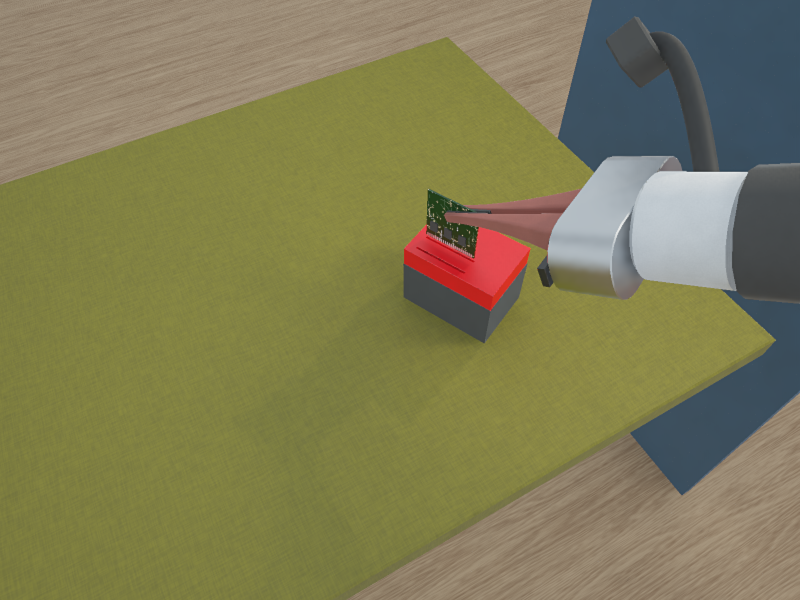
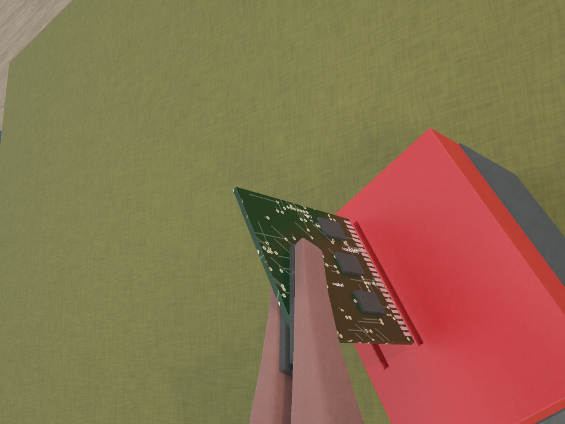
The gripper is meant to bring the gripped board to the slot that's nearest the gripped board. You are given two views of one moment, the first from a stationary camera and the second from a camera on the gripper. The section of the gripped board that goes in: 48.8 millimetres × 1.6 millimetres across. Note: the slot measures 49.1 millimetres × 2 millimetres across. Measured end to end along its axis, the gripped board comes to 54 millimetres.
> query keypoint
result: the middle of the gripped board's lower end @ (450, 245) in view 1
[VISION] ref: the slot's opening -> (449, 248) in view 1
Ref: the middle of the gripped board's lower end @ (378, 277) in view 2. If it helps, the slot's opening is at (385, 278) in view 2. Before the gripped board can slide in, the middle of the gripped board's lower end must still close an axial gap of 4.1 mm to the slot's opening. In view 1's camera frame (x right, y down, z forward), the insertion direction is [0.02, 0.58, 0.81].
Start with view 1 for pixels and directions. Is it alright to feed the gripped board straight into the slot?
Yes. It's lined up and straight, so slide it straight in.
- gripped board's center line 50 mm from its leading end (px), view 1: (453, 204)
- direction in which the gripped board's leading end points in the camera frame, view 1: [0.02, 0.58, 0.81]
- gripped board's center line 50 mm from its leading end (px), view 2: (271, 258)
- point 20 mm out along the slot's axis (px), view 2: (348, 272)
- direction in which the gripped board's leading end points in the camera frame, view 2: [0.69, 0.18, 0.70]
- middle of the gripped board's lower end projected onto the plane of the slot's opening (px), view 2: (385, 278)
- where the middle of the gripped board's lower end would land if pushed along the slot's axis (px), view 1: (449, 249)
